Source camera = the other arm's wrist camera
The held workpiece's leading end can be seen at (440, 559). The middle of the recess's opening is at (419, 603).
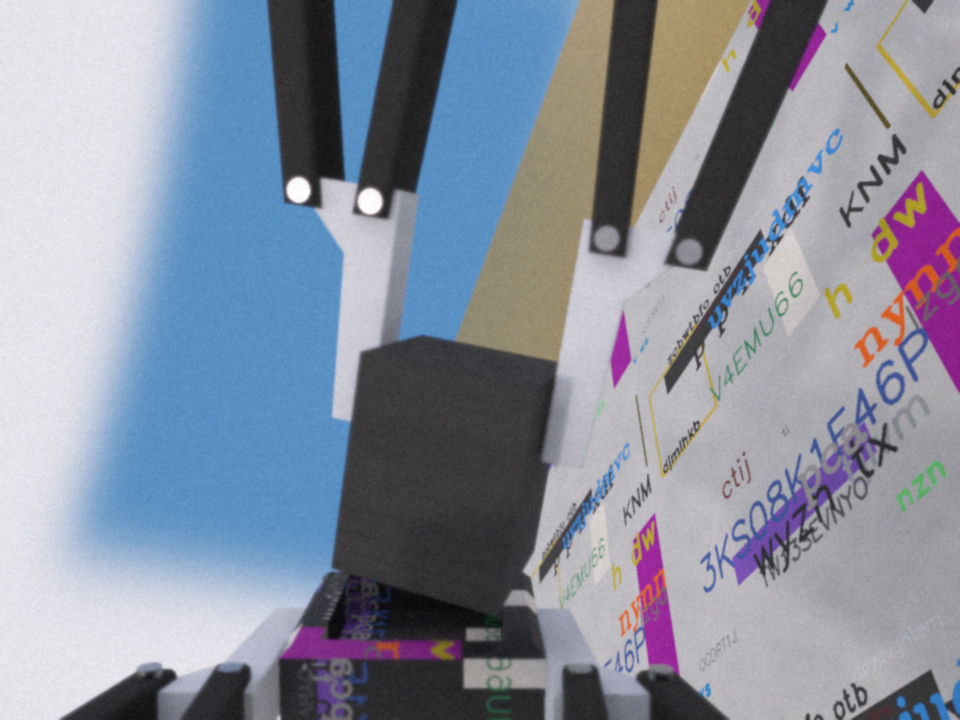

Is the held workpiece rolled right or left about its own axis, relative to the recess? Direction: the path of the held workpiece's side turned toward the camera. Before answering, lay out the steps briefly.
Across its leading end, its midline runs from (366, 539) to (517, 581)
Matched to the recess, that would run from (360, 547) to (519, 572)
So it's rolled about 15° left
Final answer: left
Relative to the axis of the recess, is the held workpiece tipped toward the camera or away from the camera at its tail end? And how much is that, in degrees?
toward, 5°
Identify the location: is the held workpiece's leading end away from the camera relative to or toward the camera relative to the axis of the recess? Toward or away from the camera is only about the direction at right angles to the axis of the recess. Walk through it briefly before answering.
Leading end at (440, 559), recess at (419, 603)
Gap along the axis ≈ 14.3 mm
Pushed straight in, it lands at (440, 623)
Its miss has a component of 20.1 px toward the camera
Scale that way ≈ 1.8 px/mm
Offset = 20.1 / 1.8 = 11.2 mm
Final answer: toward
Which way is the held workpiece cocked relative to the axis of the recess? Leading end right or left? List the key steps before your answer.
Leading end at (440, 559)
30 mm back along its center line: (461, 427)
If it were straight, that would be at (439, 423)
The difference has a component of 21.2 px right
At about 4.71 px/mm, that's 21.2 / 4.71 = 4.5 mm
Its tail end leans asin(4.5 / 30) = 9° that way, so its leading end points left
Final answer: left
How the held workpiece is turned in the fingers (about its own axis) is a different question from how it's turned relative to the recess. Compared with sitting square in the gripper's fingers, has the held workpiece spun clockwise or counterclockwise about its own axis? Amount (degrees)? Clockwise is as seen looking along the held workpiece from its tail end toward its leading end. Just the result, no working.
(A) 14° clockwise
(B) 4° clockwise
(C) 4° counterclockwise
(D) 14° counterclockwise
B
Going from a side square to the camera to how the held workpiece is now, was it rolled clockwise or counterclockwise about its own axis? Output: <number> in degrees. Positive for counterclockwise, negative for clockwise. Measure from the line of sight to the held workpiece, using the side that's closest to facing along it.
-15
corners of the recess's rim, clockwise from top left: (350, 573), (499, 574), (504, 640), (319, 640)
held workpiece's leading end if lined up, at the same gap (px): (418, 543)
